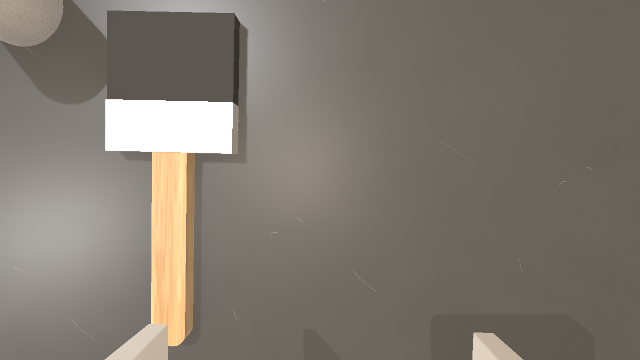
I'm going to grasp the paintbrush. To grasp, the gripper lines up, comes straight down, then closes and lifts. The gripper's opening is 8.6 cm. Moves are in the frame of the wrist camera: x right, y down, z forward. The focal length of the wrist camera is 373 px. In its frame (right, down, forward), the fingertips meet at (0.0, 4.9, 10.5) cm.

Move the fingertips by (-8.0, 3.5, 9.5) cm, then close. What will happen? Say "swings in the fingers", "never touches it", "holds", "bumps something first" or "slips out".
holds
